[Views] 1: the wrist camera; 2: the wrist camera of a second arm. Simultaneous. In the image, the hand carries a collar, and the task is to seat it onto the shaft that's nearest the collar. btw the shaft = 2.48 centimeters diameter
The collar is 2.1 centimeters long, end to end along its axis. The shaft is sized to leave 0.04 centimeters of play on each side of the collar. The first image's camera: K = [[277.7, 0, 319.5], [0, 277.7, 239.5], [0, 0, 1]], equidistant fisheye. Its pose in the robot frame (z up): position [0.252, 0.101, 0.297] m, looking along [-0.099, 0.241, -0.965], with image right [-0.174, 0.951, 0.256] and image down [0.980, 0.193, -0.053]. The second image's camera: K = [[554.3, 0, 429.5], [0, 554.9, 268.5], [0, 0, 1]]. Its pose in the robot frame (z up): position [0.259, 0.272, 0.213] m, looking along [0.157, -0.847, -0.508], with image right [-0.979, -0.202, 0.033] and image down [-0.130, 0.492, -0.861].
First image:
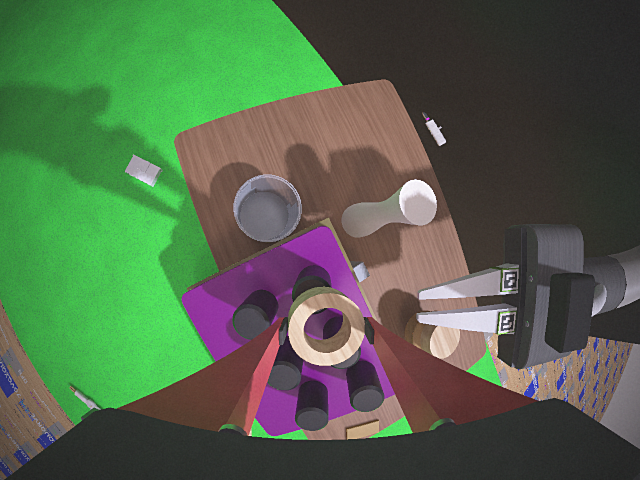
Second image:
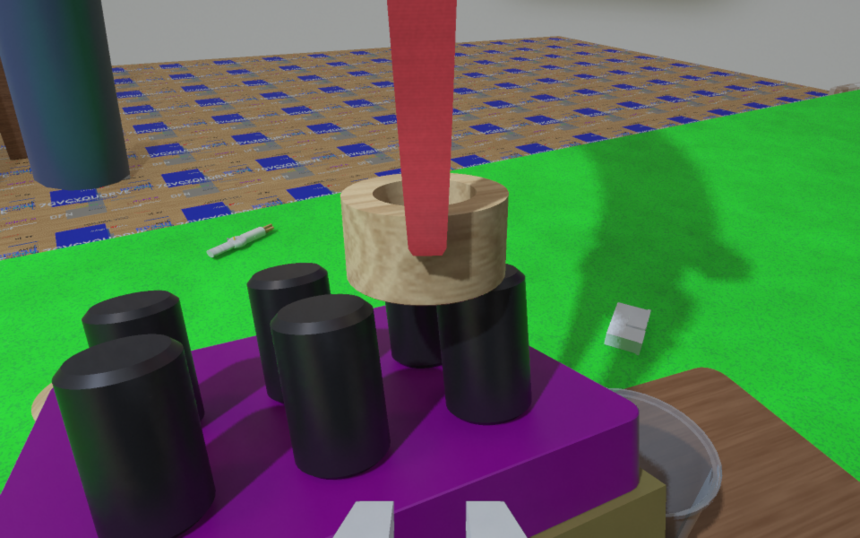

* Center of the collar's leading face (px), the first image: (322, 320)
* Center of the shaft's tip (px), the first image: (311, 296)
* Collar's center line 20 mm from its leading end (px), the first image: (327, 330)
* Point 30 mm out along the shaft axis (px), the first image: (309, 313)
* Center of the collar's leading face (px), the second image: (426, 270)
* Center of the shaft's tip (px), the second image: (478, 272)
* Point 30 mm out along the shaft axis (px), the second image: (470, 160)
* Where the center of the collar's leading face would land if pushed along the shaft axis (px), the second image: (427, 282)
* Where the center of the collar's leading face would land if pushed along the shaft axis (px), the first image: (322, 318)
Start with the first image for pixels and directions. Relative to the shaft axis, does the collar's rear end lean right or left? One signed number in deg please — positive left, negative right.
-8
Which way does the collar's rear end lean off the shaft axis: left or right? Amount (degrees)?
Right, 8°
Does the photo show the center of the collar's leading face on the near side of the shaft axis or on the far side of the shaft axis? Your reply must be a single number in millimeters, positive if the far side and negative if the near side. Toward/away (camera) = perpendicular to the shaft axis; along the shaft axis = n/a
13.5
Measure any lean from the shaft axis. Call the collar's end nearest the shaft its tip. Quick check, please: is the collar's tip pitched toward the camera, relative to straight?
No
